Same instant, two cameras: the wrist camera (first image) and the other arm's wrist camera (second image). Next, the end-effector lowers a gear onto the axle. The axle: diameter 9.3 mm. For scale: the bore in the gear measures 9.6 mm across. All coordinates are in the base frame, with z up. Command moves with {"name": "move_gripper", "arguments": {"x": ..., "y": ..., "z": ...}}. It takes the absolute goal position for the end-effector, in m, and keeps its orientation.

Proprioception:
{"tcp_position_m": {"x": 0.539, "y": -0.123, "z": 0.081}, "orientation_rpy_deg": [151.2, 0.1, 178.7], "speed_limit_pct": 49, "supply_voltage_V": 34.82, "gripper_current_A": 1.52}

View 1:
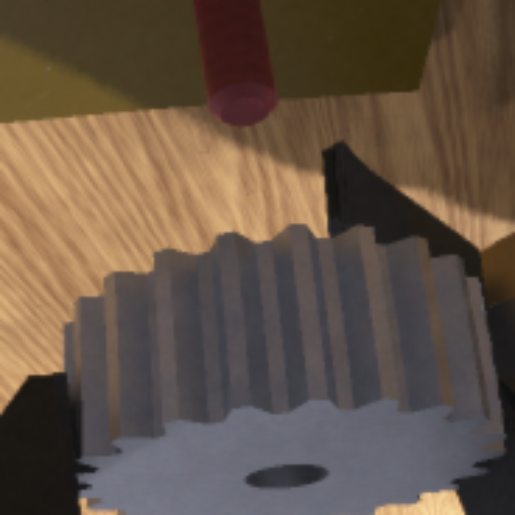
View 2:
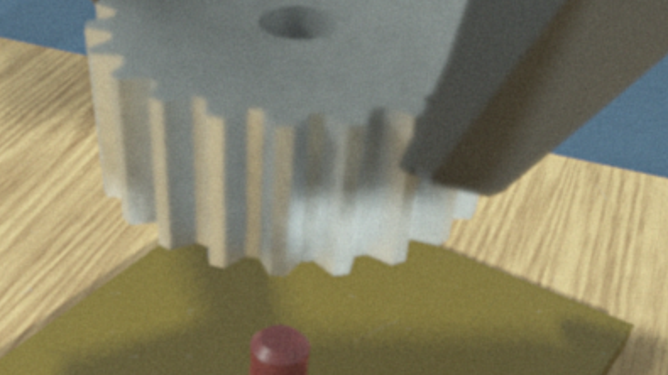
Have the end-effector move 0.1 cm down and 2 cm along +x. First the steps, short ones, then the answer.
Now at {"x": 0.539, "y": -0.123, "z": 0.081}
Move by {"x": 0.020, "y": 0.000, "z": -0.001}
x: 0.539 + 0.020 = 0.559
y: -0.123 + 0.000 = -0.123
z: 0.081 - 0.001 = 0.080
Answer: {"name": "move_gripper", "arguments": {"x": 0.559, "y": -0.123, "z": 0.080}}
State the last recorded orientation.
[151.2, 0.1, 178.7]
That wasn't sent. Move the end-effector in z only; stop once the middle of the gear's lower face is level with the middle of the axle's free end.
{"name": "move_gripper", "arguments": {"x": 0.539, "y": -0.123, "z": 0.050}}
